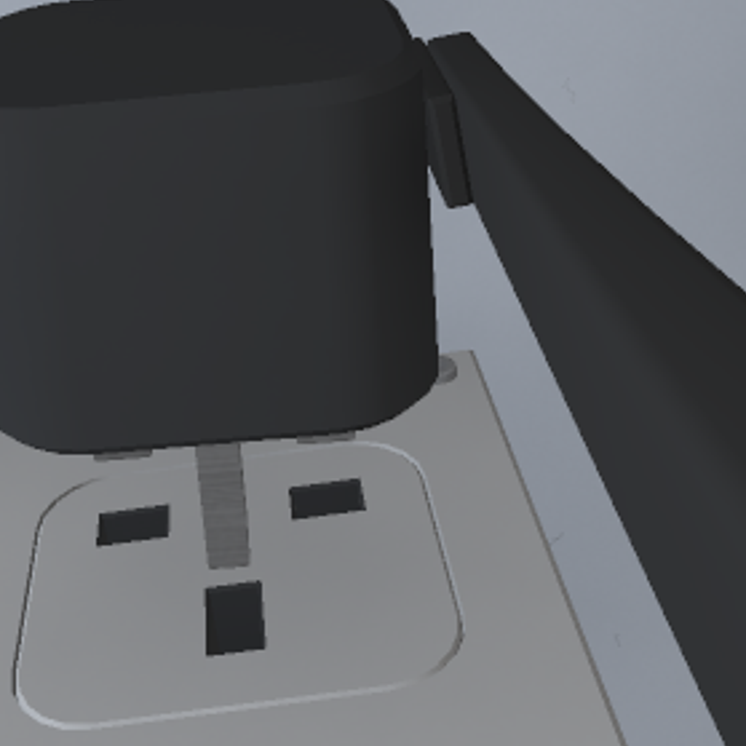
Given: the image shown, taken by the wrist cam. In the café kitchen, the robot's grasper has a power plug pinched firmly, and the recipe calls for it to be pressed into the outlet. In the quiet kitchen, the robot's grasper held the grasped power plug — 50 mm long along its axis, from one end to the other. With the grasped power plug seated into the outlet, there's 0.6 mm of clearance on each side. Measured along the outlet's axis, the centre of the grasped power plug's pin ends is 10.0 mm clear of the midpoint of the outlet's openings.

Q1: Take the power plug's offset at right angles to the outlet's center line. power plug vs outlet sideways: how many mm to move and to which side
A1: 0.7 mm, left

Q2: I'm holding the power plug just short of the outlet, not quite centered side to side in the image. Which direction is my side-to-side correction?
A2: Leftward.

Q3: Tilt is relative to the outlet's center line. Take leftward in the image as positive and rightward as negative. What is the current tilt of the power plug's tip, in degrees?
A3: 4°

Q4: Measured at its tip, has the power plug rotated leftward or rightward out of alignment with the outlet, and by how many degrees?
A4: Leftward, 4°

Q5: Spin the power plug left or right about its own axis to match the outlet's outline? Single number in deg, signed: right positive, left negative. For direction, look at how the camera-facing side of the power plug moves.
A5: 0

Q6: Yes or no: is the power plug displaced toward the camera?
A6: Yes

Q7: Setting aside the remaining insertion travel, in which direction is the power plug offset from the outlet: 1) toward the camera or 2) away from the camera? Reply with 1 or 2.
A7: 1
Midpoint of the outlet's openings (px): (232, 567)
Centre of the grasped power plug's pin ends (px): (226, 496)
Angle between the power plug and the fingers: 89°
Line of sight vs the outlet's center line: 52°
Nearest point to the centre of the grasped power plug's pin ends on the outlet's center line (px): (217, 487)
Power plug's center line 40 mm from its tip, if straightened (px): (161, 136)
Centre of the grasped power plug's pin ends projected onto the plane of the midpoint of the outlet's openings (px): (241, 578)
